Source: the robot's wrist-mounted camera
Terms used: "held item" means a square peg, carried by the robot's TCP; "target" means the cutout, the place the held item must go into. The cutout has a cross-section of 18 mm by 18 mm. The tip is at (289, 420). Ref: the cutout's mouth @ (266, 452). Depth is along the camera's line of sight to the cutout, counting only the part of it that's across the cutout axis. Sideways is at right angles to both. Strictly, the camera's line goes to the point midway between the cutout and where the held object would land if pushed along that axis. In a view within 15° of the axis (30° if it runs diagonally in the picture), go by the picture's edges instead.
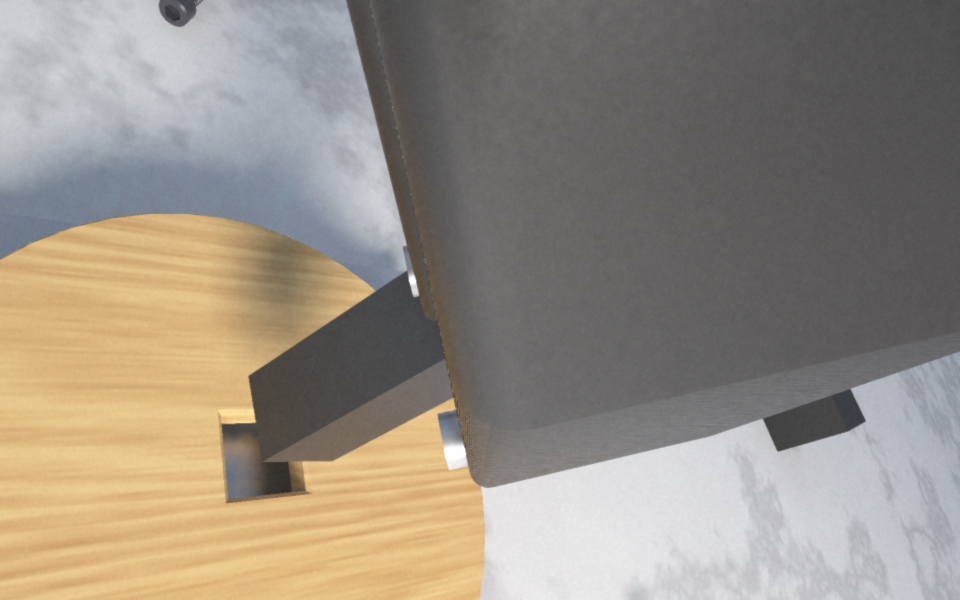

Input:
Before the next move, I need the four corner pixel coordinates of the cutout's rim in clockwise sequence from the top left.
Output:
(222, 414), (298, 412), (308, 489), (230, 498)
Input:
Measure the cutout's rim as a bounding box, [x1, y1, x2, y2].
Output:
[222, 412, 308, 498]
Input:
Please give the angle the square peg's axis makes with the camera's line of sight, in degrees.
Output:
44.8
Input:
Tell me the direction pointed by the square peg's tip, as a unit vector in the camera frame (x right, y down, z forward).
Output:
[-0.76, 0.46, 0.46]
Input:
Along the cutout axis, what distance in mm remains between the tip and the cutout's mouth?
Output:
17.5 mm
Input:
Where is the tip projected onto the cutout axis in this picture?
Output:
(304, 429)
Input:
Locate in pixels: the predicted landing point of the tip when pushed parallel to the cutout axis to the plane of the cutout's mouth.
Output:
(251, 444)
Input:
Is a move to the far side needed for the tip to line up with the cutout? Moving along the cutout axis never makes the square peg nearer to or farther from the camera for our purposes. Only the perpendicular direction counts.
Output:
Yes
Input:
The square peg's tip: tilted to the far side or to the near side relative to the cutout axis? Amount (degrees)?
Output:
13.0 degrees to the near side
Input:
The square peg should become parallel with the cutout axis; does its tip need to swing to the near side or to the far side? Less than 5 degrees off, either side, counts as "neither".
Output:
Far side
